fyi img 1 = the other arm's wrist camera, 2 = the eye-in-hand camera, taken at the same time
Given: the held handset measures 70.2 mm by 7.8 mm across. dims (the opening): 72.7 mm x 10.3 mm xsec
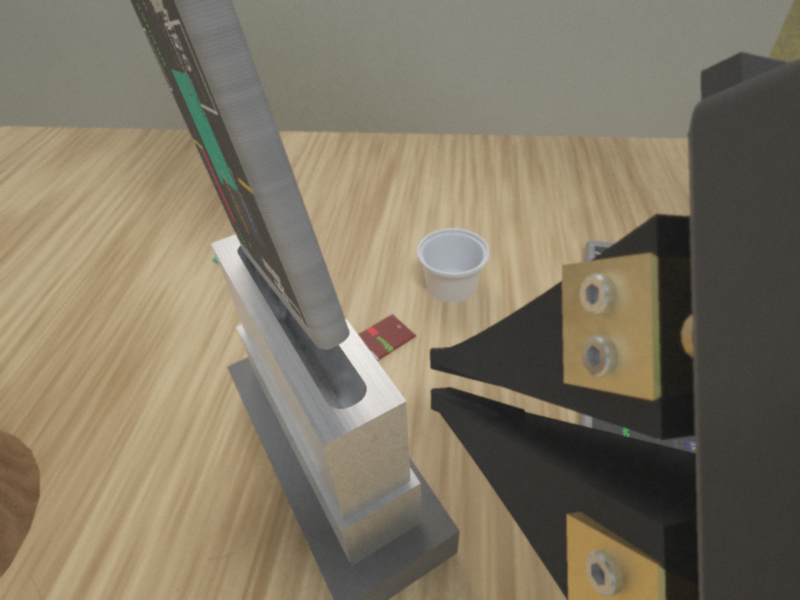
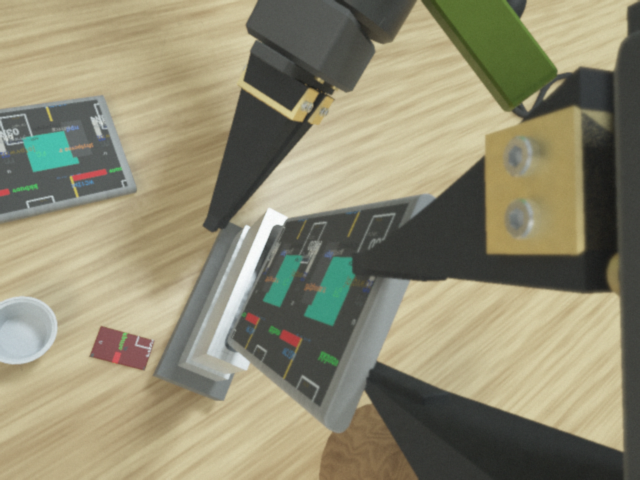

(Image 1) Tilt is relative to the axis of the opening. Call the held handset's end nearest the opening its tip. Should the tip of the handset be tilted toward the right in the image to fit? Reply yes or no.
no
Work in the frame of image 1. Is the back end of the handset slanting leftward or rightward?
It slants leftward.
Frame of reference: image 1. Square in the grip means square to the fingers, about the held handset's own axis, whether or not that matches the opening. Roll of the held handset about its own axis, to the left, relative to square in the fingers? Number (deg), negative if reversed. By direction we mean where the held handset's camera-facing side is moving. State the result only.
27
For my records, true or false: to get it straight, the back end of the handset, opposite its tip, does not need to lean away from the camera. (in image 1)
True
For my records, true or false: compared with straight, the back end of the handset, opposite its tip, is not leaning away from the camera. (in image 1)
False
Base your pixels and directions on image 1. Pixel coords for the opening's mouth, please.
(293, 309)
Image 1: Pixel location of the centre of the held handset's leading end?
(287, 284)
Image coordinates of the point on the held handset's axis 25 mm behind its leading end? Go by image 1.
(250, 197)
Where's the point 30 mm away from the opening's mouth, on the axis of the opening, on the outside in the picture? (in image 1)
(269, 220)
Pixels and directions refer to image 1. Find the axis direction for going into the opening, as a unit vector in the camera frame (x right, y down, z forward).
[0.04, 0.71, 0.71]
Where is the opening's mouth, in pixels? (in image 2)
(258, 284)
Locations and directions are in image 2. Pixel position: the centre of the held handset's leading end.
(263, 281)
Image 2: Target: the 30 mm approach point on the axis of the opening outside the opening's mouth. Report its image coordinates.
(277, 272)
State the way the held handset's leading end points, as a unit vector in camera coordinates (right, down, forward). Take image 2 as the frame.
[-0.36, 0.02, 0.93]
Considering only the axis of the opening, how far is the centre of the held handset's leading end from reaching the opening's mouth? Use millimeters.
9.2 mm
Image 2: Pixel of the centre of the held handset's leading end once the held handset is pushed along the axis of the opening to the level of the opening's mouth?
(257, 284)
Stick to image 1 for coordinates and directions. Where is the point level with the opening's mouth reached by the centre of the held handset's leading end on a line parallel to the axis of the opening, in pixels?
(293, 309)
